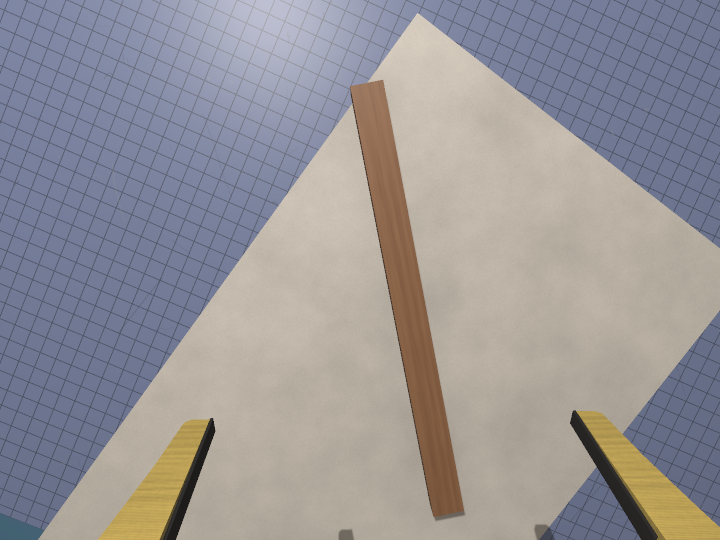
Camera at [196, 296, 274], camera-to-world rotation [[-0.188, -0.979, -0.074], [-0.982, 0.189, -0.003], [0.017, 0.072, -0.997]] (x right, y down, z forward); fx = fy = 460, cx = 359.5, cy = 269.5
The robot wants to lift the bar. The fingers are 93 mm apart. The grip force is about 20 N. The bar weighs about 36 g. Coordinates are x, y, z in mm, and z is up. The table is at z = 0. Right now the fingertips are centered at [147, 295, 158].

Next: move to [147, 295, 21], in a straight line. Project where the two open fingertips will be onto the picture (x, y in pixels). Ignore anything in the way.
[288, 323] and [454, 320]

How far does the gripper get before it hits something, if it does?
All the way

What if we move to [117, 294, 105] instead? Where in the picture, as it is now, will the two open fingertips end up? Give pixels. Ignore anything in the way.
[274, 442] and [519, 437]

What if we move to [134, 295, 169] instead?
[212, 493] and [600, 484]

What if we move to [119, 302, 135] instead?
[234, 481] and [528, 474]

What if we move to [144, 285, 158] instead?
[254, 428] and [609, 420]

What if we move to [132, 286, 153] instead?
[263, 461] and [600, 453]

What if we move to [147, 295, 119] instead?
[248, 378] and [517, 372]

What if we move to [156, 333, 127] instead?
[121, 379] and [408, 373]

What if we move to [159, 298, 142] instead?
[210, 363] and [527, 357]
